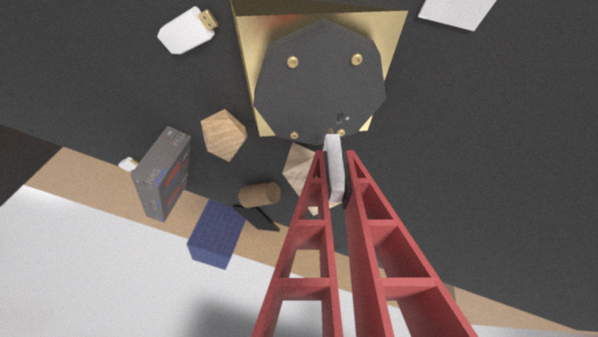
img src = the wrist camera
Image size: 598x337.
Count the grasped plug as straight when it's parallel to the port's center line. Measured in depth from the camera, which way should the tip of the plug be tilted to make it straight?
Toward the camera

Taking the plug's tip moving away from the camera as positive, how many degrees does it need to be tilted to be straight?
-2°

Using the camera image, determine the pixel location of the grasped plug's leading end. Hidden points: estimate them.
[329, 133]

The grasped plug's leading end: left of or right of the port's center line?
left

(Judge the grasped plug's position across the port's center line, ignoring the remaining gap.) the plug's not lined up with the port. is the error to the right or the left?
to the left

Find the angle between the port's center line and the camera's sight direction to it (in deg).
46°

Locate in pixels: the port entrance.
[339, 118]

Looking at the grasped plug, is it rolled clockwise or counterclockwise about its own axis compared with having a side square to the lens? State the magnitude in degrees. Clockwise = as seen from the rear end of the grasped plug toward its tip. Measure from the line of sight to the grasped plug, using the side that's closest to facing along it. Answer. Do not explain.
clockwise, 10°

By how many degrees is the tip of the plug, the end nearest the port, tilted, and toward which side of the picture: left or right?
4° to the right

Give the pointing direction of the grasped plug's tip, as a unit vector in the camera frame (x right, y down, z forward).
[0.00, -0.81, 0.58]

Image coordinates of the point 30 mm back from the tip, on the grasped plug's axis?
[334, 180]

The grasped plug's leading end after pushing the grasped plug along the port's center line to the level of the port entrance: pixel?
[327, 119]
